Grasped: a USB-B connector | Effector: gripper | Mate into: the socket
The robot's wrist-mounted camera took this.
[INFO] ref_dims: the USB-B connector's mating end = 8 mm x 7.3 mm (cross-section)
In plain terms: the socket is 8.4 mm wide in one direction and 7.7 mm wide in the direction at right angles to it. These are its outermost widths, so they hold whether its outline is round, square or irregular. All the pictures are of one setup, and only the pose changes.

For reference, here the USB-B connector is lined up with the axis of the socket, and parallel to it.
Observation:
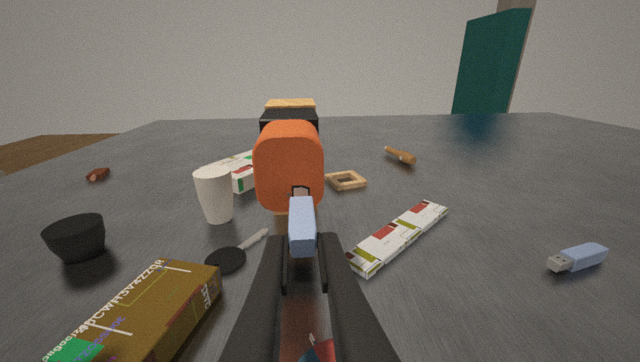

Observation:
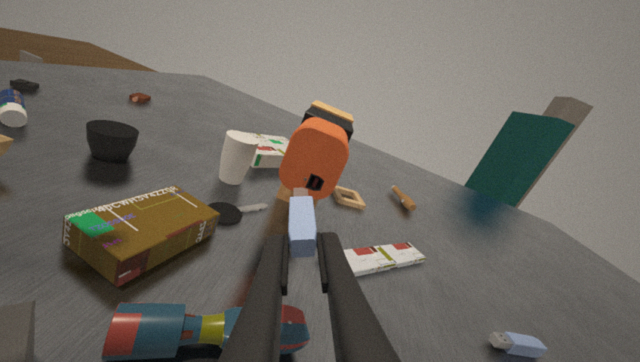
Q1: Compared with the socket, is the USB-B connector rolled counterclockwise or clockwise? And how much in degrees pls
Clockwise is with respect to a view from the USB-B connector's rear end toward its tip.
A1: counterclockwise, 23°
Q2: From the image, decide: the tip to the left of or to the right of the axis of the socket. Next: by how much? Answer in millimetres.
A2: left, 5.9 mm
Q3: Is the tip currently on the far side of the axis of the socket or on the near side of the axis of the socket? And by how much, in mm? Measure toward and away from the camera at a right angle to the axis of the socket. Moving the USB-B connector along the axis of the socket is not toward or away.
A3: near side, 0.8 mm
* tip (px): [300, 194]
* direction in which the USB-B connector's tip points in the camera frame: [-0.07, -0.38, 0.92]

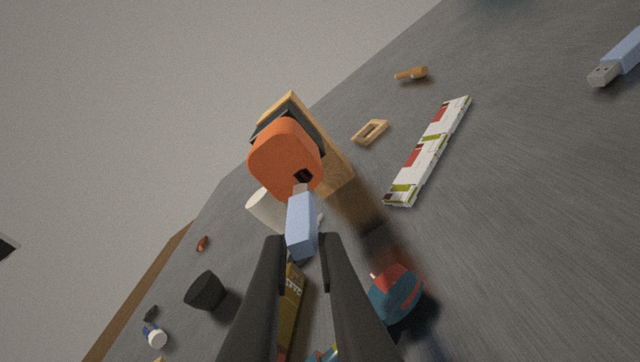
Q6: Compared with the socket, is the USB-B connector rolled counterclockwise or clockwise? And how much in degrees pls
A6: clockwise, 18°
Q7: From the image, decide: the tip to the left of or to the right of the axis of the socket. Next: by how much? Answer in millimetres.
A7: left, 0.9 mm
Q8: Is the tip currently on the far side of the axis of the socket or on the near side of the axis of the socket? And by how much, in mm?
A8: near side, 2.7 mm
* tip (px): [302, 189]
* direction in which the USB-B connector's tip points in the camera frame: [-0.04, -0.45, 0.89]

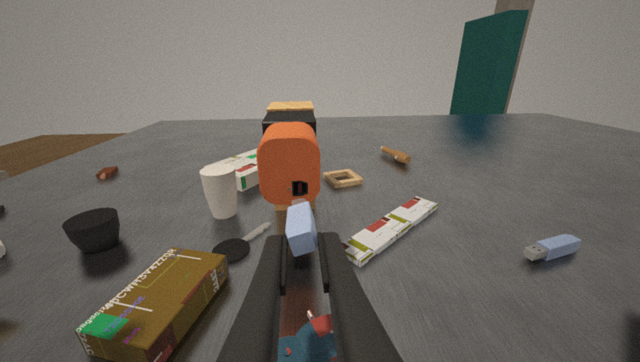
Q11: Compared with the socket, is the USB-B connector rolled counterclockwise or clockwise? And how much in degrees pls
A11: counterclockwise, 15°
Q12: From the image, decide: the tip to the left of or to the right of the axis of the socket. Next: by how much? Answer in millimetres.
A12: 0.0 mm
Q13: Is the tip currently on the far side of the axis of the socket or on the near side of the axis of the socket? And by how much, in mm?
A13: far side, 1.8 mm
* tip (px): [300, 205]
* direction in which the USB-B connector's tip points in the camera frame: [-0.07, -0.21, 0.98]

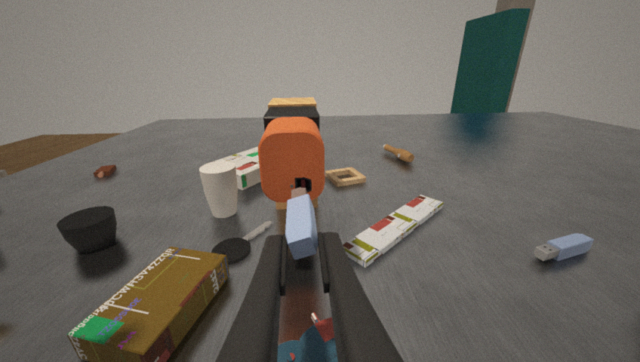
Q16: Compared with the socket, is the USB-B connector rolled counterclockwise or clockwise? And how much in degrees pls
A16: counterclockwise, 16°
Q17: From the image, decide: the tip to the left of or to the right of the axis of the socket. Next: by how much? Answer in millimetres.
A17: left, 1.8 mm
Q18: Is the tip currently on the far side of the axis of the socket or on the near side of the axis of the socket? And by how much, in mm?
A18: near side, 0.4 mm
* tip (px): [300, 194]
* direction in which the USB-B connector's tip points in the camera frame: [-0.07, -0.38, 0.92]

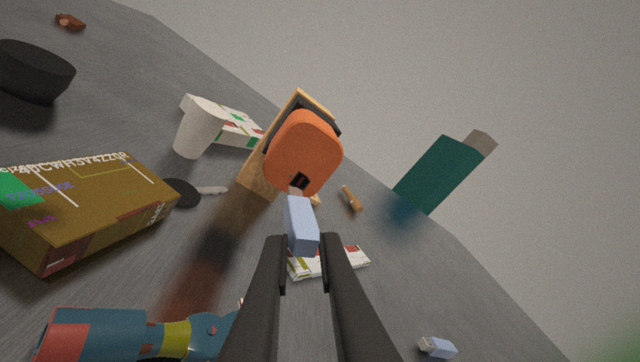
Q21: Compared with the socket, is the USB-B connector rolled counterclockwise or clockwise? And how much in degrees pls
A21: counterclockwise, 23°
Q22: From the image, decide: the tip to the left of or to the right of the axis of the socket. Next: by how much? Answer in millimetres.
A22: left, 3.8 mm
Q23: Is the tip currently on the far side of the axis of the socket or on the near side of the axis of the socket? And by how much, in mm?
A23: far side, 1.0 mm
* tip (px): [293, 193]
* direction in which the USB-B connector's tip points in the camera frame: [-0.17, -0.38, 0.91]
